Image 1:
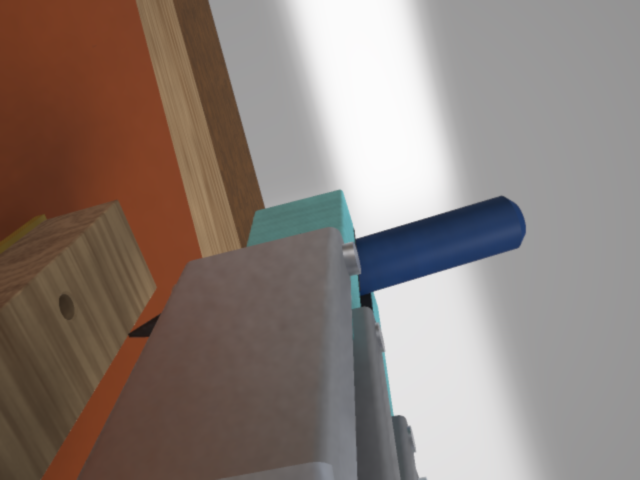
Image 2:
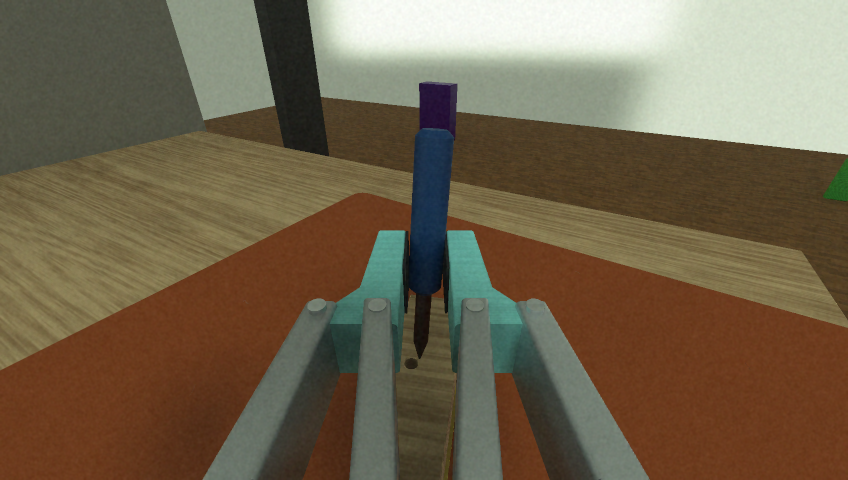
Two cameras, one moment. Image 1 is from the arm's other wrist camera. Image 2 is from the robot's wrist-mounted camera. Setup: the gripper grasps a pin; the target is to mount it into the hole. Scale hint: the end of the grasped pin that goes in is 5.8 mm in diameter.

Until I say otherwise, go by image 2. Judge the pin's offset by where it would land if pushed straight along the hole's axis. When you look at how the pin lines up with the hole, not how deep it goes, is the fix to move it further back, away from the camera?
Yes
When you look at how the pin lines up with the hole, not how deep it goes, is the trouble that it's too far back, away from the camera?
No
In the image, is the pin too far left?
No
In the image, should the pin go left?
Yes
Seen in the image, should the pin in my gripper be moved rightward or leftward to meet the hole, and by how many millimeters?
Leftward, 3 mm
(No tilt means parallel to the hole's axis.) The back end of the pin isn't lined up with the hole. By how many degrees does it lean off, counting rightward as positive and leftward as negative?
+4°
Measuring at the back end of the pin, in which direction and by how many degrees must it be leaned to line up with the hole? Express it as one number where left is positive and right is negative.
+4°
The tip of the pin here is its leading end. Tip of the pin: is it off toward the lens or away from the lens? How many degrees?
Toward the lens, 9°
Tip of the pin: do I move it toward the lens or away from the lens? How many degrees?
Away from the lens, 9°
